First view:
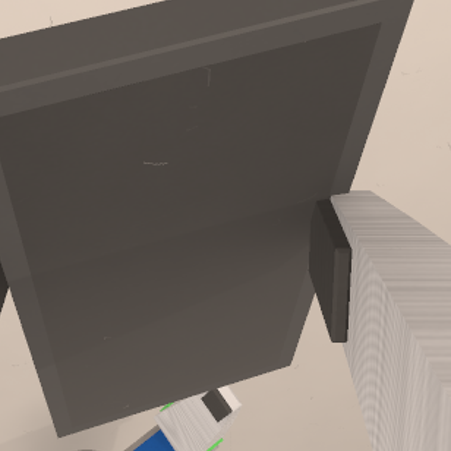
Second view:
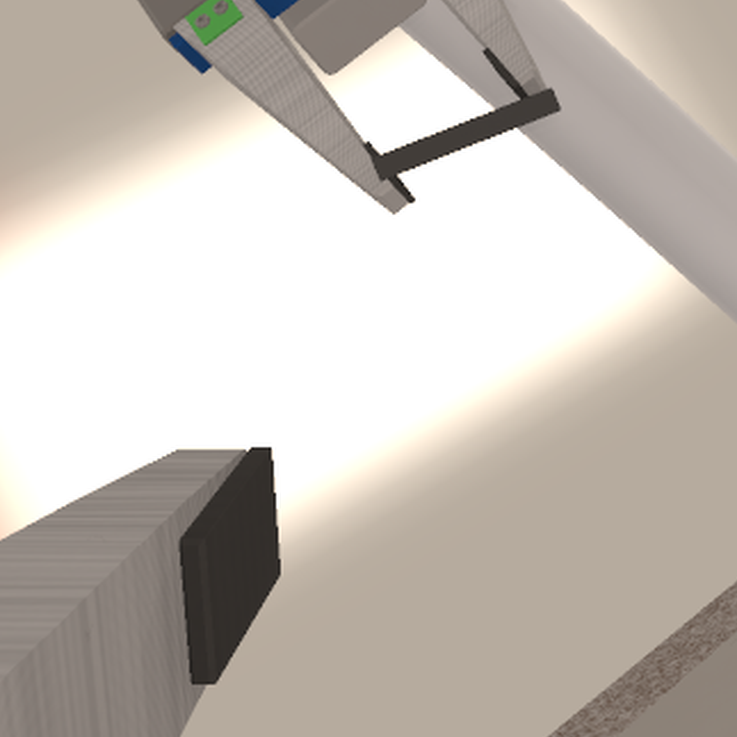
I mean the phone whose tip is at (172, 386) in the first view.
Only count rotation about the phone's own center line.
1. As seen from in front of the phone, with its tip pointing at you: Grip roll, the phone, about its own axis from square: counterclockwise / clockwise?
clockwise
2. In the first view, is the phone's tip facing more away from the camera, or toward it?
away
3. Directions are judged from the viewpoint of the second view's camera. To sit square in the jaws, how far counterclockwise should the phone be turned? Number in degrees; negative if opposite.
17
